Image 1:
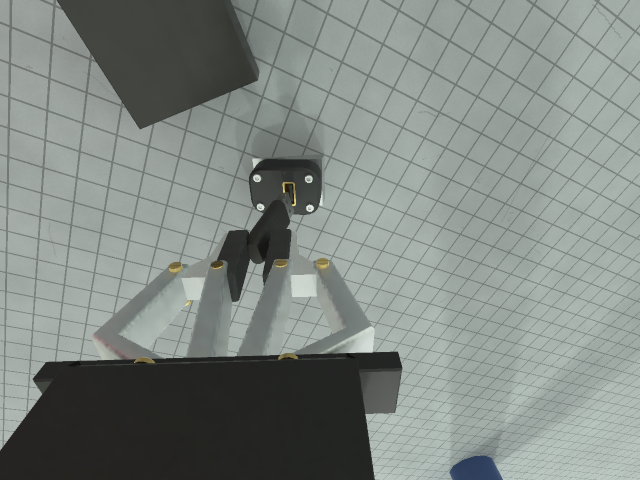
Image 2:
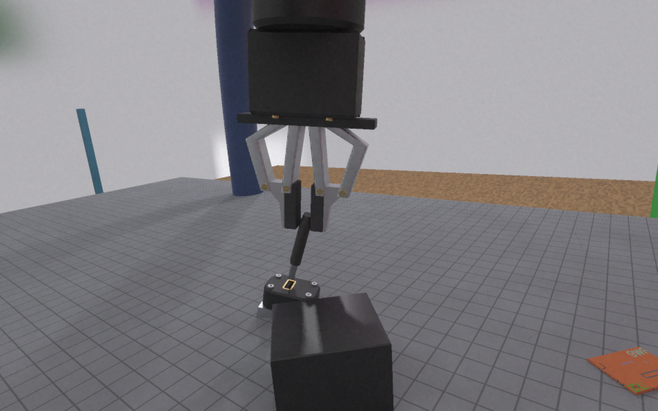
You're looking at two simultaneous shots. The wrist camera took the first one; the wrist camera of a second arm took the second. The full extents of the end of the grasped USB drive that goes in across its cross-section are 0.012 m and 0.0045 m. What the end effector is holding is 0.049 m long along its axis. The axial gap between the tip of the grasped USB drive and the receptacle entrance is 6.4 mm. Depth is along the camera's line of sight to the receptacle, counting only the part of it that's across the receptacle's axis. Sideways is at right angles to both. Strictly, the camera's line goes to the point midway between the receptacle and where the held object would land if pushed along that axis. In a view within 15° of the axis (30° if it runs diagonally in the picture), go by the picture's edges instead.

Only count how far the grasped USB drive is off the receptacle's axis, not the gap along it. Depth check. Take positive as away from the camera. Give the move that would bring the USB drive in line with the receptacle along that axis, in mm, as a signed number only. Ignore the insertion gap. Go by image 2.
-1.9

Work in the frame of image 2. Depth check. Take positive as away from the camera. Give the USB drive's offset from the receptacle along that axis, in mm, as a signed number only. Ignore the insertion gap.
+1.9

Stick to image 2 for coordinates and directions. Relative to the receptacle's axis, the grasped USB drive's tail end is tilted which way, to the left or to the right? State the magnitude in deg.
Right, 7.2 degrees

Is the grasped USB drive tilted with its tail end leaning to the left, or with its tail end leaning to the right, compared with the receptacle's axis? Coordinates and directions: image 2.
Right

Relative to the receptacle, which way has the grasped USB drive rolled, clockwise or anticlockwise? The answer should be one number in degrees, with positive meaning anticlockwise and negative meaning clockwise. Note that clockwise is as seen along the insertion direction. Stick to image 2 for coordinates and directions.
13.2

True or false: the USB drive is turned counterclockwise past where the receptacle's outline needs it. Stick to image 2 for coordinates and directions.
True

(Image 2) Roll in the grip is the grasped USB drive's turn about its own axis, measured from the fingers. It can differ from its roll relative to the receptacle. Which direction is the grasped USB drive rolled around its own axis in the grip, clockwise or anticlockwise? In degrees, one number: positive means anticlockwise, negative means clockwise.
13.5

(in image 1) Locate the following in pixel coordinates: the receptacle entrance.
(289, 194)

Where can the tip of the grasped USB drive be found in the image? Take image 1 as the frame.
(287, 202)

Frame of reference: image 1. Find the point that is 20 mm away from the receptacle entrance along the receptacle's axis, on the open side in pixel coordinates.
(283, 210)

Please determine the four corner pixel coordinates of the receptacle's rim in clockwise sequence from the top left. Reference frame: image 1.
(284, 183), (293, 183), (294, 204), (285, 204)

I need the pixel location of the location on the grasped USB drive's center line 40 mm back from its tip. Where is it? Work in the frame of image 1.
(261, 242)

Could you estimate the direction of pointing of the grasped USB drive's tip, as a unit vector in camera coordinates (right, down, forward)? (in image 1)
[0.21, -0.54, 0.82]

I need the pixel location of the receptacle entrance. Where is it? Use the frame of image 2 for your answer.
(289, 284)

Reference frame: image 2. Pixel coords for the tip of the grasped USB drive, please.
(291, 275)

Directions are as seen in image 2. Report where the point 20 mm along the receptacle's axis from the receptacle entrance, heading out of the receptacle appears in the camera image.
(292, 259)

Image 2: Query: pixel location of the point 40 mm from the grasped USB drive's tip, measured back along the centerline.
(304, 226)

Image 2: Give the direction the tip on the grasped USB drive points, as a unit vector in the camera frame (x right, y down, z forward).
[-0.27, 0.92, 0.28]

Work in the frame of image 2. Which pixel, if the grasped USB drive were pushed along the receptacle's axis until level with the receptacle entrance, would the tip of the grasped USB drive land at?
(290, 283)

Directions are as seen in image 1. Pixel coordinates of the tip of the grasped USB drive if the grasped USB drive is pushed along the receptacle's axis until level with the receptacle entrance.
(289, 197)

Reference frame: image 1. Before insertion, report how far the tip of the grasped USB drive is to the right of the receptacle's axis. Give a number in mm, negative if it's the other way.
0.7
